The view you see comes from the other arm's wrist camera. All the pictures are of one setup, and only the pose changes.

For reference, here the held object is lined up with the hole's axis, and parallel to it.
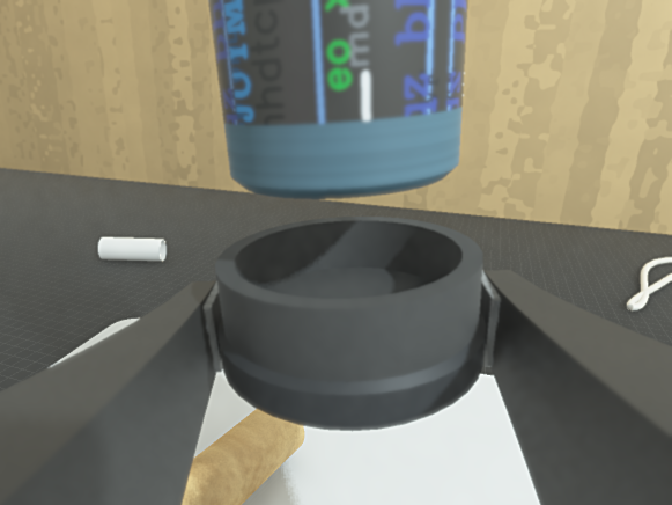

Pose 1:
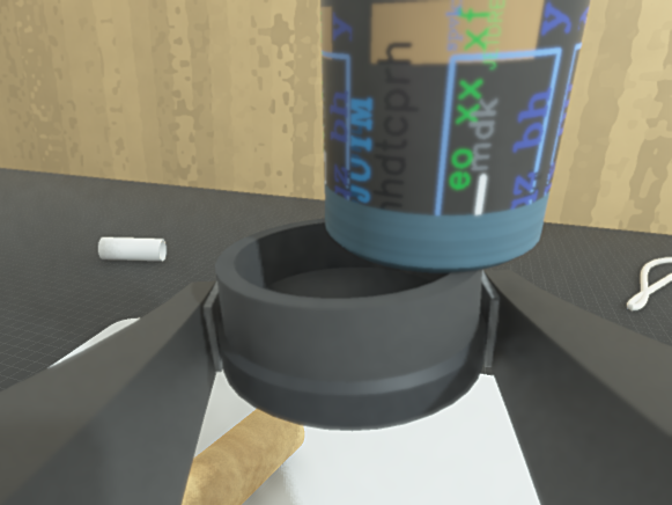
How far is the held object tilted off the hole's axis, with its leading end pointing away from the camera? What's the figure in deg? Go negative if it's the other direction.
6

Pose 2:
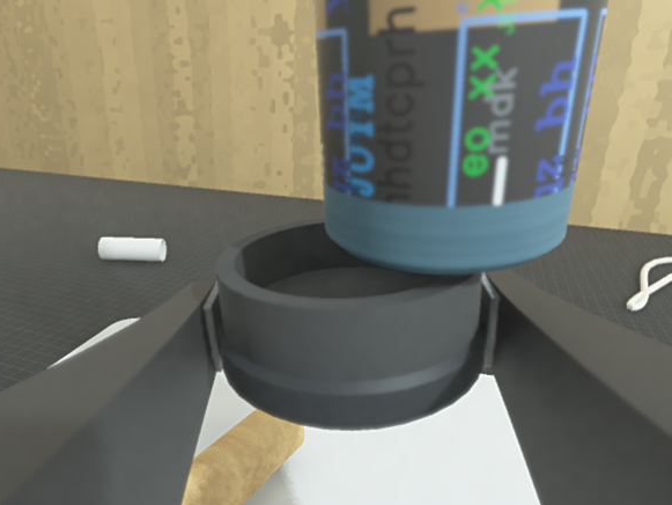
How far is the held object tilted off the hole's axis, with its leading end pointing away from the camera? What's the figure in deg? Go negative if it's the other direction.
4

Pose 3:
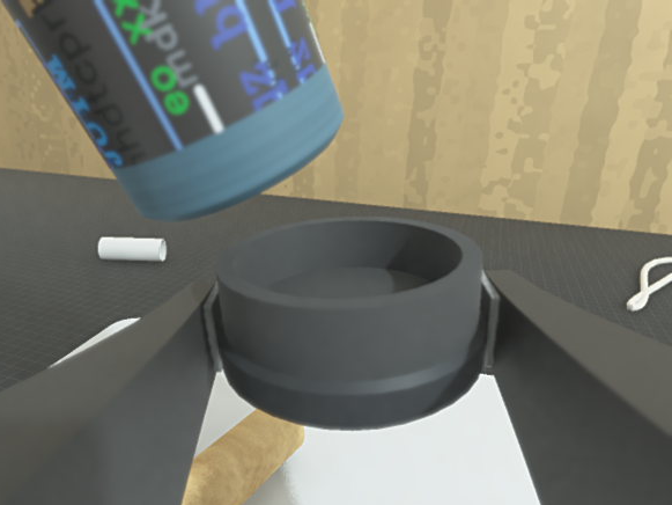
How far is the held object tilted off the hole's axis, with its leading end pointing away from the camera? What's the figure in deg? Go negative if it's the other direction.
9

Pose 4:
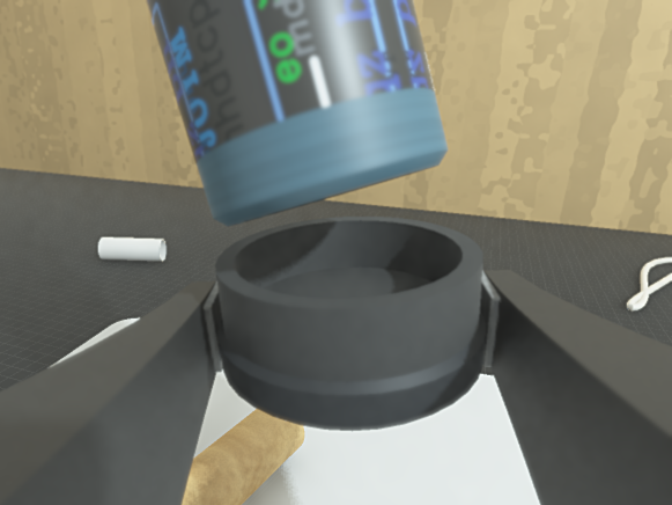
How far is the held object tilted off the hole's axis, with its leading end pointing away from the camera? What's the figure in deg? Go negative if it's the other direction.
-13

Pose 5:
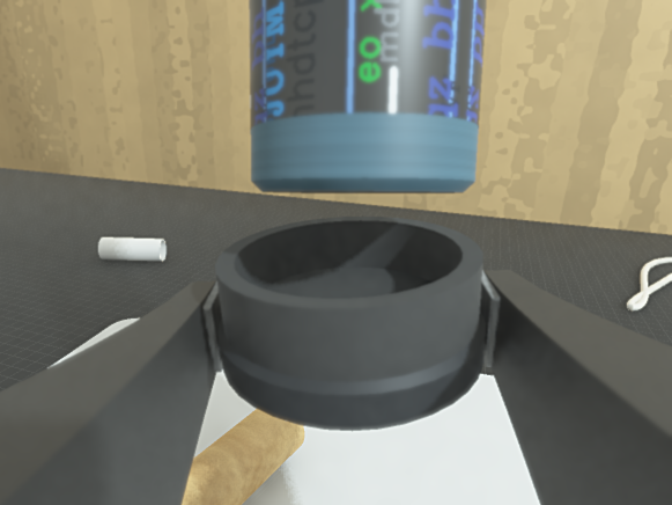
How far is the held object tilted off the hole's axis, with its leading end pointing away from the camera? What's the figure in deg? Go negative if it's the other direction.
-13

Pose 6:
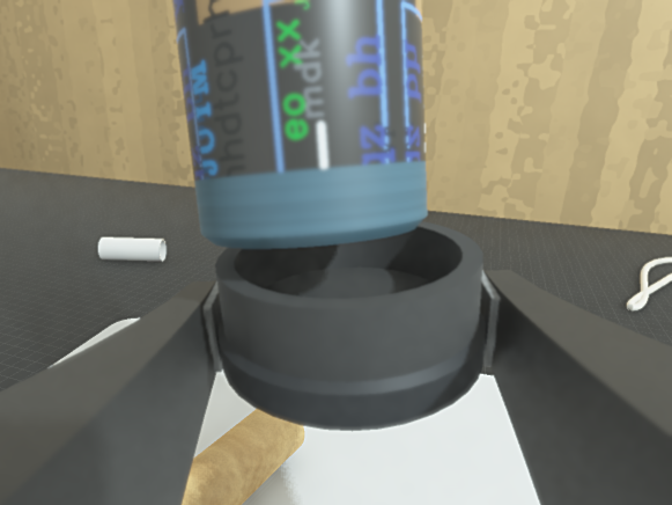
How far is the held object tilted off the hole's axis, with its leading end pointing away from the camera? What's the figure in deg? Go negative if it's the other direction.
-11
